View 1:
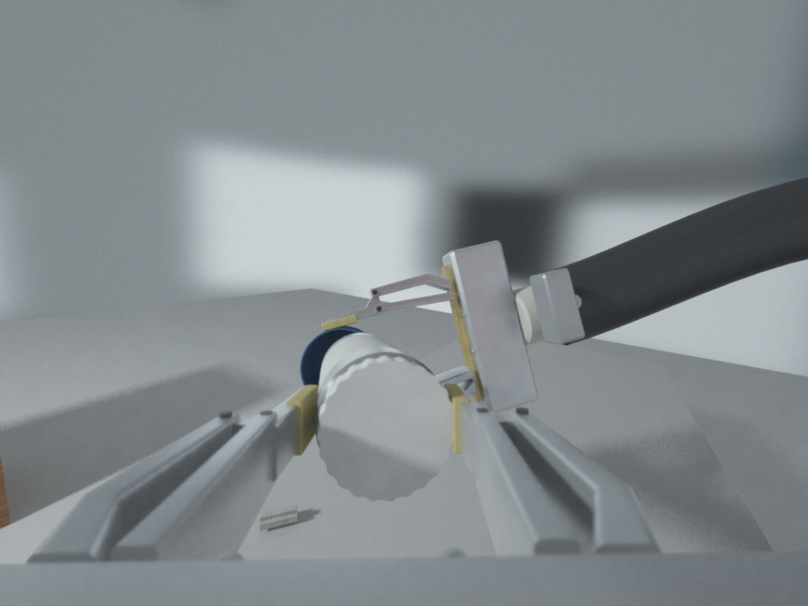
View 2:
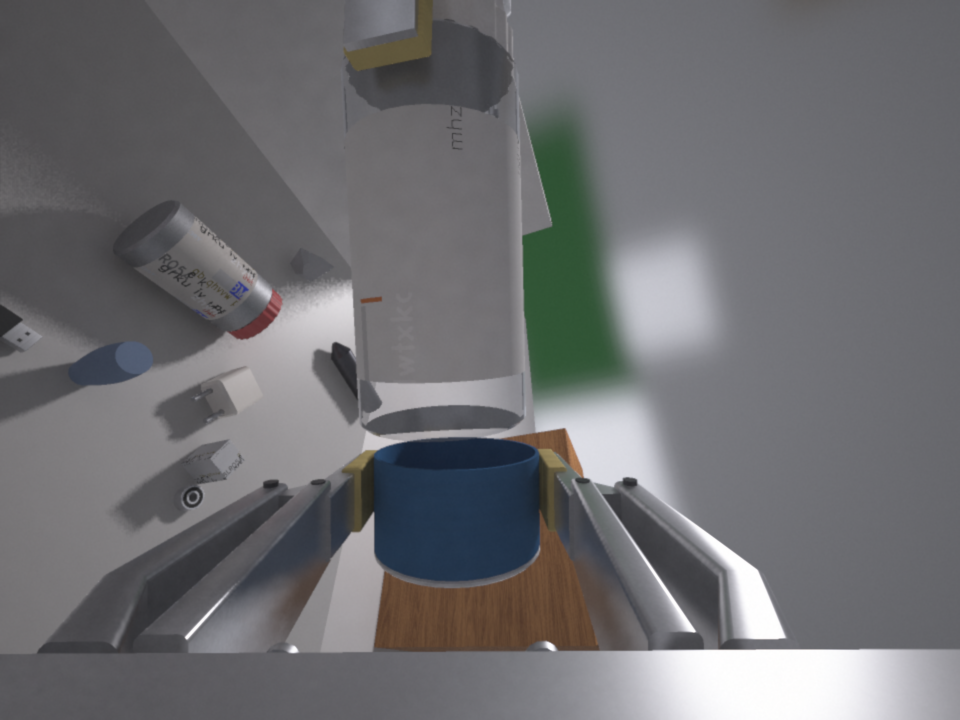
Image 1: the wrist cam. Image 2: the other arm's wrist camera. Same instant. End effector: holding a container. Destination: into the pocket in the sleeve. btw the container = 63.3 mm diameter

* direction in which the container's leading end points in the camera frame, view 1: [-0.21, 0.02, 0.98]
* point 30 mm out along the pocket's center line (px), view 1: (337, 374)
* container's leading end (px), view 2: (444, 419)
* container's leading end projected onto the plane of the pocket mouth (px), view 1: (360, 367)
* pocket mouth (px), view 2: (457, 450)
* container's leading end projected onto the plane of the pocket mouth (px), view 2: (444, 458)
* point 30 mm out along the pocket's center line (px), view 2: (456, 380)
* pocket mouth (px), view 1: (340, 367)
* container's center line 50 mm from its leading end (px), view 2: (439, 290)
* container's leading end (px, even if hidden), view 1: (360, 370)
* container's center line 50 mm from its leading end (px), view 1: (366, 384)

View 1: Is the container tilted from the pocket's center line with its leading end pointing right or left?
left

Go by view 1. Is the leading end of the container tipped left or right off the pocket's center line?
left

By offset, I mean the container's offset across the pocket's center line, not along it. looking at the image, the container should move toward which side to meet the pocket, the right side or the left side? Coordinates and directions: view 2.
the right side

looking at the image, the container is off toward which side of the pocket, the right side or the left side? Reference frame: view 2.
the left side

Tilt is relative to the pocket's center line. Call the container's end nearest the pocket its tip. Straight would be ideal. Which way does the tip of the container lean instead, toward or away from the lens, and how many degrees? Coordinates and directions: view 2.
Away from the lens, 6°

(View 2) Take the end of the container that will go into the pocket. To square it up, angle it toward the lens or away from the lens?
Toward the lens
